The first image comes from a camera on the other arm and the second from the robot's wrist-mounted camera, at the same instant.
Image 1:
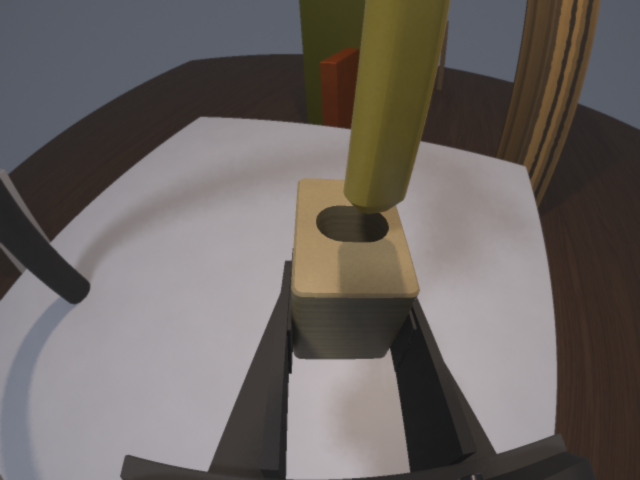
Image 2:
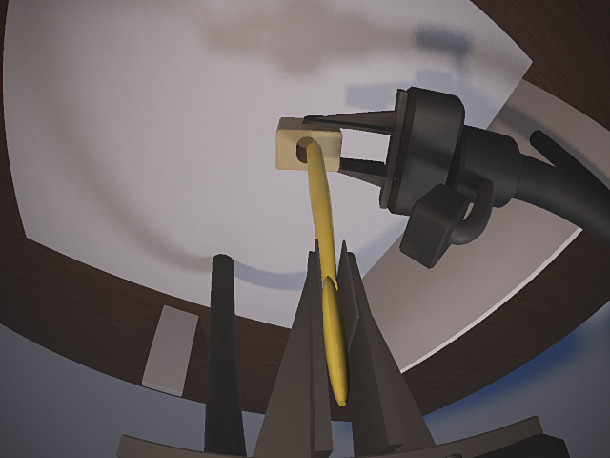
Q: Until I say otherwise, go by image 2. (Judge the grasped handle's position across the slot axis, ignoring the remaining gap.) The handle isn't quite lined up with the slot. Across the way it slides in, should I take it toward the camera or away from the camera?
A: away

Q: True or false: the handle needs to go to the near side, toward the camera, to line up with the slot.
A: False

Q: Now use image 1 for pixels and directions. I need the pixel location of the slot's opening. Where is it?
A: [352, 222]

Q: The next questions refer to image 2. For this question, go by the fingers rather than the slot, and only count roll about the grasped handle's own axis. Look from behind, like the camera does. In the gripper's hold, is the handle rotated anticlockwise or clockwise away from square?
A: It's rotated anticlockwise by 15 degrees.

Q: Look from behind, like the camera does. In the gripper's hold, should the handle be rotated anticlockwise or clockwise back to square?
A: It should be rotated clockwise by 15 degrees.

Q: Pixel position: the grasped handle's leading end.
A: [314, 151]

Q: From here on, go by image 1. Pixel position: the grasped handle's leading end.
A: [372, 205]

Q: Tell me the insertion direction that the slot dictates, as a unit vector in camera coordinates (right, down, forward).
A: [-0.06, 0.70, 0.71]

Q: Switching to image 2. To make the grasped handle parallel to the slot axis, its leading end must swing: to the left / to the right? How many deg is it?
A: 0°

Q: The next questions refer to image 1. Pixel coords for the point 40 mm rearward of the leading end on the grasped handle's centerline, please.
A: [402, 41]

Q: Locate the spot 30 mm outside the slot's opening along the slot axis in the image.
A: [368, 124]

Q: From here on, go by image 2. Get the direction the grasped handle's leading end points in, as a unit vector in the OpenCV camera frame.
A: [-0.01, -0.58, 0.82]

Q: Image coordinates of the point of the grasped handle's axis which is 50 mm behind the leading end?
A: [318, 184]

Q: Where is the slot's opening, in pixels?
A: [306, 150]

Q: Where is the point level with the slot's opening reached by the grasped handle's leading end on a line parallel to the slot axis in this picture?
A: [314, 146]

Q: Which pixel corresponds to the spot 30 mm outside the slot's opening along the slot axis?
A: [307, 166]

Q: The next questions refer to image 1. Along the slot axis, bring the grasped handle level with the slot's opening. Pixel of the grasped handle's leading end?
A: [365, 235]

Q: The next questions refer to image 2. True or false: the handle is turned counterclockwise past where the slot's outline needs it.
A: True

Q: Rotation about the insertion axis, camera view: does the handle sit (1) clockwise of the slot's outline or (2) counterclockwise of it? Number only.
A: 2
